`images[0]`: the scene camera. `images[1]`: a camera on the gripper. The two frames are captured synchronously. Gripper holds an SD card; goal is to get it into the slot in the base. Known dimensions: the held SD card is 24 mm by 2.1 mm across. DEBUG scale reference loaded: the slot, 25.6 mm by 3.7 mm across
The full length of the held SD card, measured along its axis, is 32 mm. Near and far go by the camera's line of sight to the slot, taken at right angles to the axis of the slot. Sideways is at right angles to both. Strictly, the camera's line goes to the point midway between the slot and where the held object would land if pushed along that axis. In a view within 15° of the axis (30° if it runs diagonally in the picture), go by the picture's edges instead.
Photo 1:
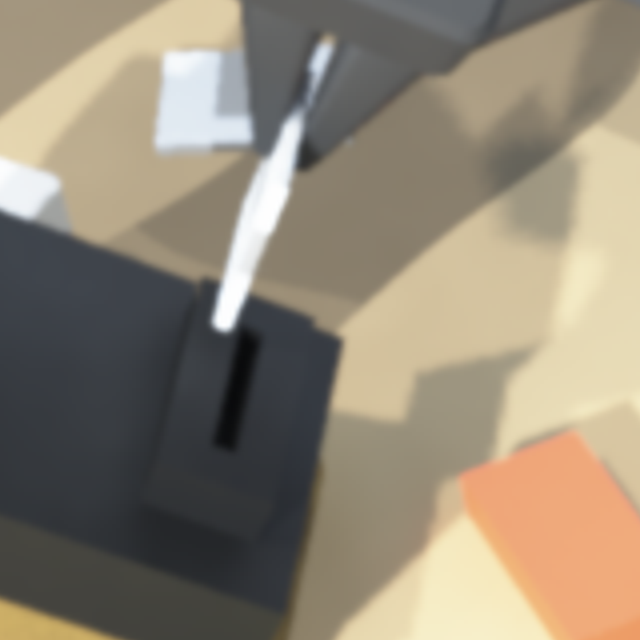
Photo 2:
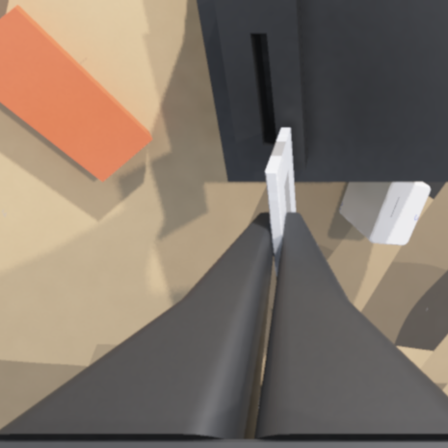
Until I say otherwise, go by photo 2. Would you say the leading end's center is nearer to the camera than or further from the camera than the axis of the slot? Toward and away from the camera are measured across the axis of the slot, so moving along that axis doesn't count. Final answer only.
Further

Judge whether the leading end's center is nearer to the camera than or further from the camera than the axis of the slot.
Further

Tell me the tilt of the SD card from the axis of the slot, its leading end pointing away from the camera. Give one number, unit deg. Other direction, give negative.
5

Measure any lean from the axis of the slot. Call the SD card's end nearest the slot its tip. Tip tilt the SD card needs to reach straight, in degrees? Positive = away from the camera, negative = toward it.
-5°
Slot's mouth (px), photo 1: (238, 387)
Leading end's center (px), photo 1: (236, 268)
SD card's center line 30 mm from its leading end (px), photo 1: (290, 136)
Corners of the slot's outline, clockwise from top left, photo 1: (240, 323), (264, 332), (236, 454), (211, 445)
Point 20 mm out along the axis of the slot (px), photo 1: (281, 297)
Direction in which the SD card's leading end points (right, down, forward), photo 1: [-0.43, 0.49, 0.76]
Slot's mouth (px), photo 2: (264, 93)
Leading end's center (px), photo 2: (289, 175)
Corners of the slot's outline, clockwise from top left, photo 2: (250, 33), (266, 33), (277, 145), (262, 145)
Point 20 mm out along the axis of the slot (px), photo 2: (249, 119)
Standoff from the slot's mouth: 4 mm
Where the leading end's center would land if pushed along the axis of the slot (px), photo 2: (291, 168)
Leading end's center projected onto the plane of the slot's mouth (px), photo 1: (227, 286)

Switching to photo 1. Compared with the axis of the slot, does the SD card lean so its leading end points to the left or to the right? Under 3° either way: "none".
none

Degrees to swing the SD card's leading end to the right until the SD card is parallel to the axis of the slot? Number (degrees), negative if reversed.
-1
